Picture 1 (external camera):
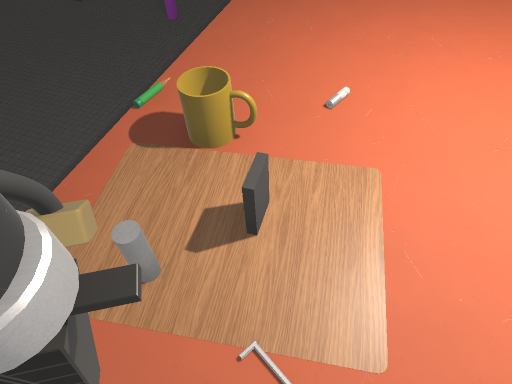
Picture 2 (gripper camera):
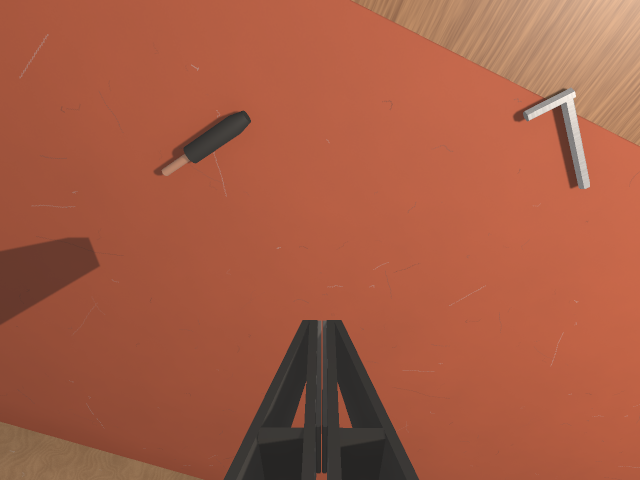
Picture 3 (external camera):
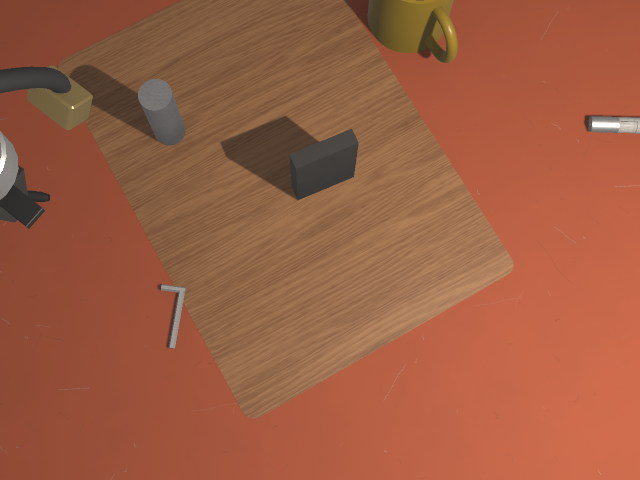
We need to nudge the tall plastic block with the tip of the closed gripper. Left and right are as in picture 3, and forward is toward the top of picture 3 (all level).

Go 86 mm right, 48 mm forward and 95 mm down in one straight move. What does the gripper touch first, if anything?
Nothing
